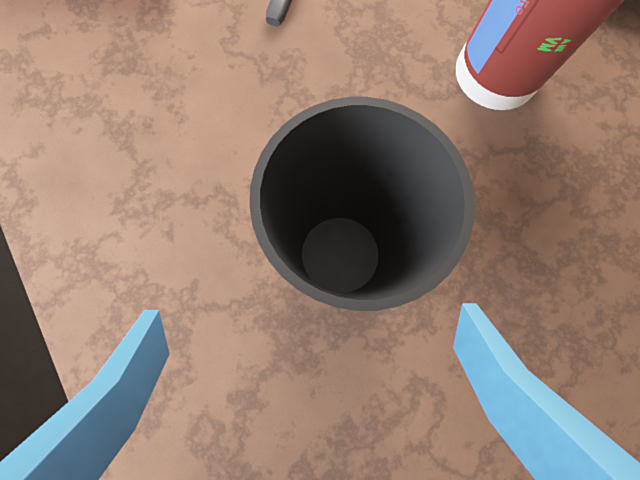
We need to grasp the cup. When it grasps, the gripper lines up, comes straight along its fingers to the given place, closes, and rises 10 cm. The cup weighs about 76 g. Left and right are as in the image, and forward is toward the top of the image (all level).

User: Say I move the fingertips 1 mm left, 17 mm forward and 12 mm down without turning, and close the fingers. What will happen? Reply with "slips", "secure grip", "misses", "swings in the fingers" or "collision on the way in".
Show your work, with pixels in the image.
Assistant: Open fingertips: (179, 283) and (438, 278)
Their height above the table: 94 mm
Way in: a finger hits the cup at (447, 265).
Answer: collision on the way in
